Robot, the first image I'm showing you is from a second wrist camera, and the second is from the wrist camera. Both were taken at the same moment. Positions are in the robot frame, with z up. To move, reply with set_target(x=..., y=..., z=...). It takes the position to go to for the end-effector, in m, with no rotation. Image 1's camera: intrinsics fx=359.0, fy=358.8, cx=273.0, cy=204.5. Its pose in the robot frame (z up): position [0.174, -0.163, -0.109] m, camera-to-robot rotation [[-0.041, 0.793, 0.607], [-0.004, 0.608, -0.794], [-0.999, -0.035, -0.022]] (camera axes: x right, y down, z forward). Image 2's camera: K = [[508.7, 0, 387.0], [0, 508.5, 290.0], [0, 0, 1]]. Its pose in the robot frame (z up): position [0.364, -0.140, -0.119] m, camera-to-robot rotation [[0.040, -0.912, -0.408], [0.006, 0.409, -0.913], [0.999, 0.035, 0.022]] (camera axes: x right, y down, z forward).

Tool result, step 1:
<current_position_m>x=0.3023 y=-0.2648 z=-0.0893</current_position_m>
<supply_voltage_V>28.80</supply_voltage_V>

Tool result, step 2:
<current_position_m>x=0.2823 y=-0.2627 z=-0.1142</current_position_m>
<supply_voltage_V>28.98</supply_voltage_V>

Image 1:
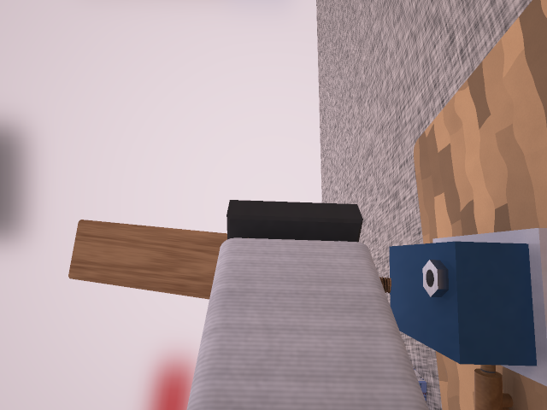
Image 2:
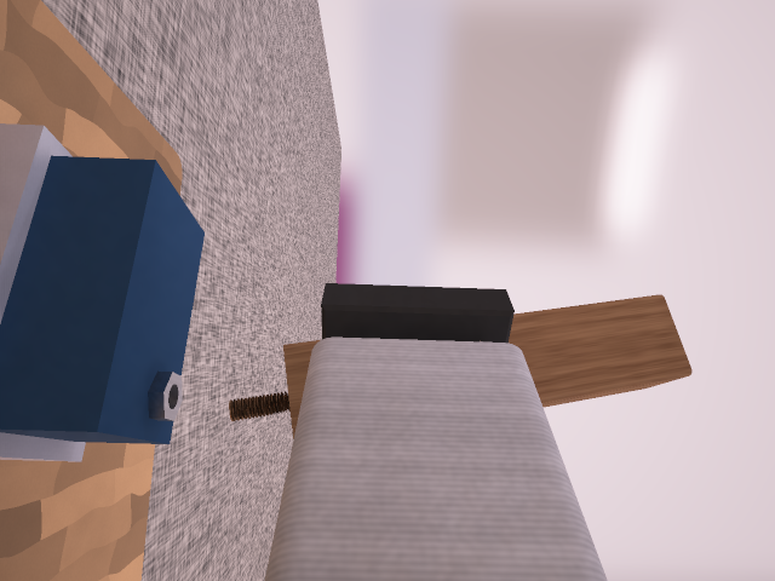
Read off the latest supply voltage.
28.98 V

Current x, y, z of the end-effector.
x=0.2823 y=-0.2627 z=-0.1142

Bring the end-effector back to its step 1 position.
set_target(x=0.3023, y=-0.2648, z=-0.0893)
